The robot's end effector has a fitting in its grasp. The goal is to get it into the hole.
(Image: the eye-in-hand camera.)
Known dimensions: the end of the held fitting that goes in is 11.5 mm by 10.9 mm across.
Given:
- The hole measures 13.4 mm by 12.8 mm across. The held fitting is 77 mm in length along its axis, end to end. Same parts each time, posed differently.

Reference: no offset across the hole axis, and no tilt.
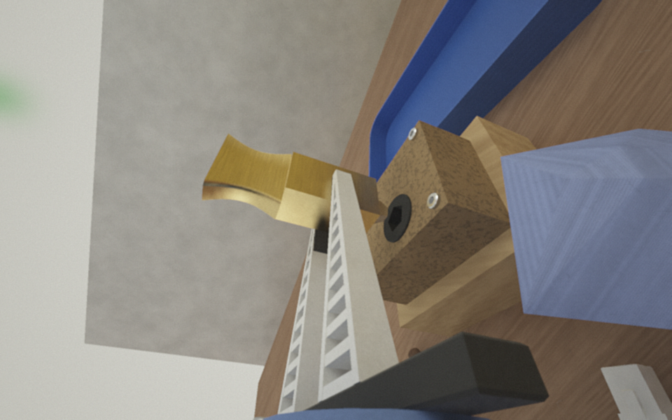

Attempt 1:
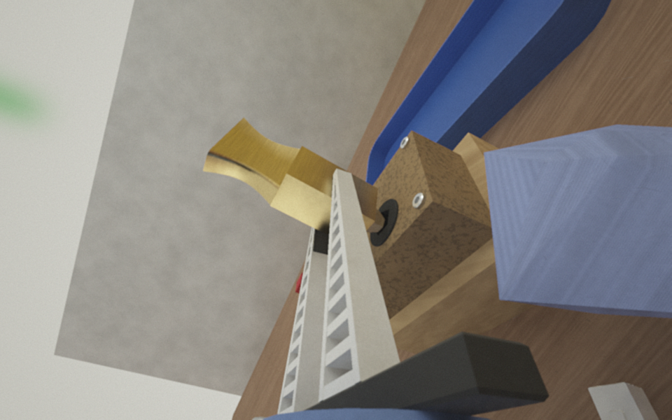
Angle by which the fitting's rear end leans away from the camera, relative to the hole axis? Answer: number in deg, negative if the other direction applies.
2
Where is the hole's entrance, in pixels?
[381, 221]
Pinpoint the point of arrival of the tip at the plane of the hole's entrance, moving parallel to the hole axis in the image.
[381, 225]
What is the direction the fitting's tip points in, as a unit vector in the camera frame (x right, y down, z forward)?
[0.87, 0.46, 0.20]

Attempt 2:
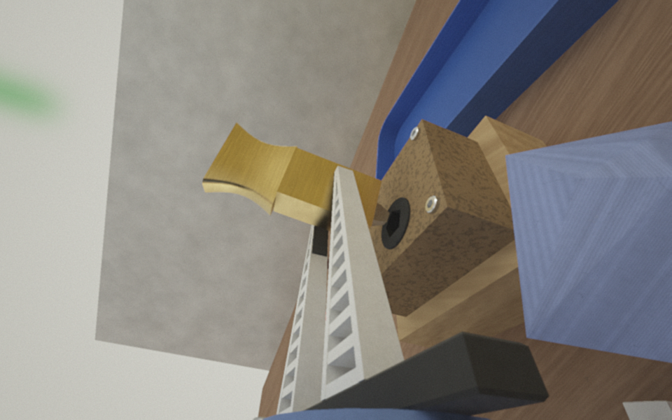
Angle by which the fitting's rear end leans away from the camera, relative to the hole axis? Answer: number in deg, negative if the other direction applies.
5
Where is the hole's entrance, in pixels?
[393, 222]
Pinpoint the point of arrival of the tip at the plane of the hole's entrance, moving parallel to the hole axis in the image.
[390, 219]
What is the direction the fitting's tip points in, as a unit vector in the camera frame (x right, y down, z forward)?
[0.93, 0.34, 0.12]
